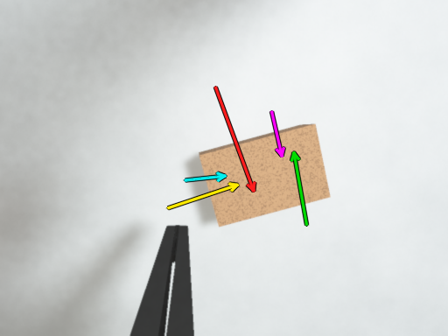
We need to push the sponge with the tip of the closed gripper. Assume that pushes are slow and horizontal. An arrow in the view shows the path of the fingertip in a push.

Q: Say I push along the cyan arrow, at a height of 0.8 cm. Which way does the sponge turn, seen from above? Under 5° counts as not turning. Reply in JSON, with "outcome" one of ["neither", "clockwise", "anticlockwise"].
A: {"outcome": "neither"}
